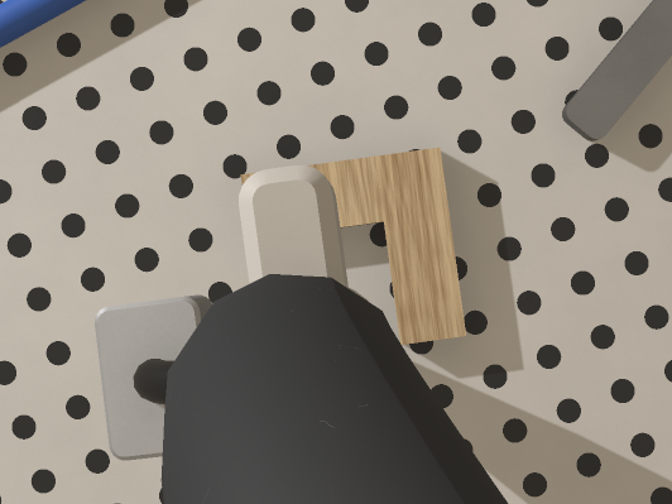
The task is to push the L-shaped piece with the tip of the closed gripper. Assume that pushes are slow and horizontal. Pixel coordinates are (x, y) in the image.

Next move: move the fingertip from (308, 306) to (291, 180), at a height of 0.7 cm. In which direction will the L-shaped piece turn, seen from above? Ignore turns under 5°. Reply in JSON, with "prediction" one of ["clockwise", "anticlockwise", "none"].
{"prediction": "clockwise"}
